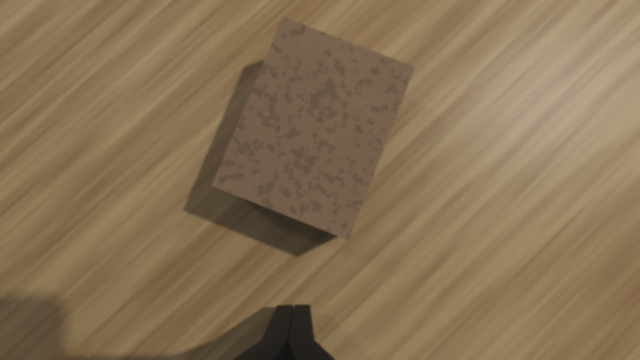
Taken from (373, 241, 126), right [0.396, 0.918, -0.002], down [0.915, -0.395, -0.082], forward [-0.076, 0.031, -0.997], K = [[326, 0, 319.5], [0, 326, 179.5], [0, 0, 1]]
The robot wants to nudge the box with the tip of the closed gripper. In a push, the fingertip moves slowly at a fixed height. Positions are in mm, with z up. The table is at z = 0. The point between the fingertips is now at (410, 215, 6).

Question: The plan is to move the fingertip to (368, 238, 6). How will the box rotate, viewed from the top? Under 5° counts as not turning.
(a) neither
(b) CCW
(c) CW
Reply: a

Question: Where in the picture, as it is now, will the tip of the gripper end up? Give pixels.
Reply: (307, 195)

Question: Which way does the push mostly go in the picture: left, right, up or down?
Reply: up
